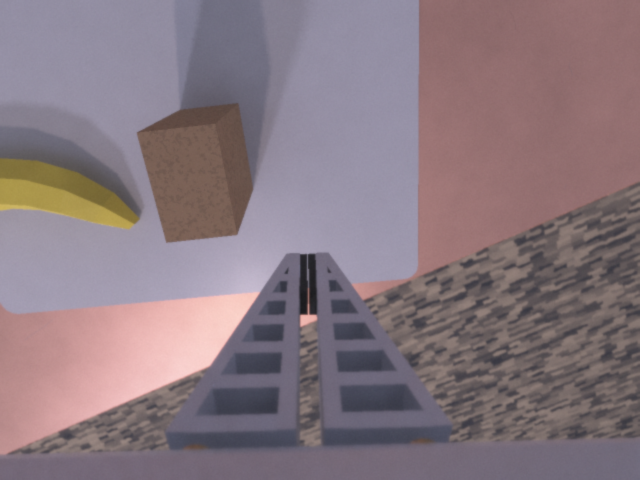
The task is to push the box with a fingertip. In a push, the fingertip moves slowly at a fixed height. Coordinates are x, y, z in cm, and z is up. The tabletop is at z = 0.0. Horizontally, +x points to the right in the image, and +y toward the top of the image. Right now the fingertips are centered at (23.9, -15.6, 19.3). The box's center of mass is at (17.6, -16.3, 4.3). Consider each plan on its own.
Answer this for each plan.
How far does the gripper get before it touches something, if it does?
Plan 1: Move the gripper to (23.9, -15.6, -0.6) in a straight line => About 17.3 cm
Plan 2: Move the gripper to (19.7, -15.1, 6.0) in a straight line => About 11.7 cm
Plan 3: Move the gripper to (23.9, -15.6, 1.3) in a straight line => About 17.4 cm
